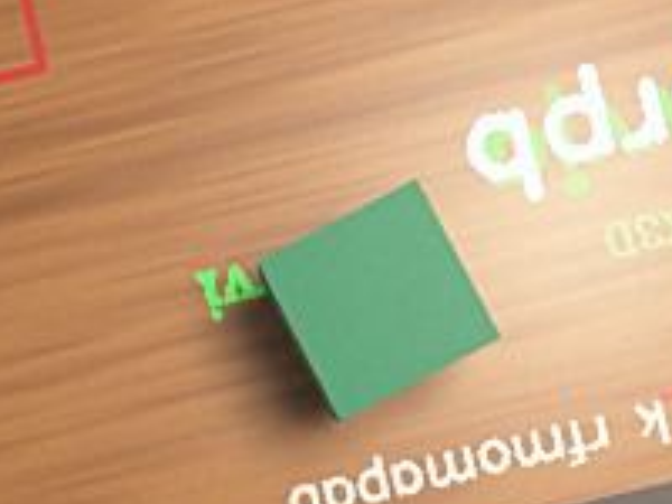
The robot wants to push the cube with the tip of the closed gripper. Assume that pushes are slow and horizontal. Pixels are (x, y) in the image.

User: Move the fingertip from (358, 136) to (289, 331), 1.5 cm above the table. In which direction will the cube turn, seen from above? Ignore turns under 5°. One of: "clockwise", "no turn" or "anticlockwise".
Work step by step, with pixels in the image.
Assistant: In the image, it goes mostly down.
The center of mass is at (372, 306).
The push's line passes left of the center of mass.
Pushing down, left of the center of mass, turns it counterclockwise.
Answer: anticlockwise
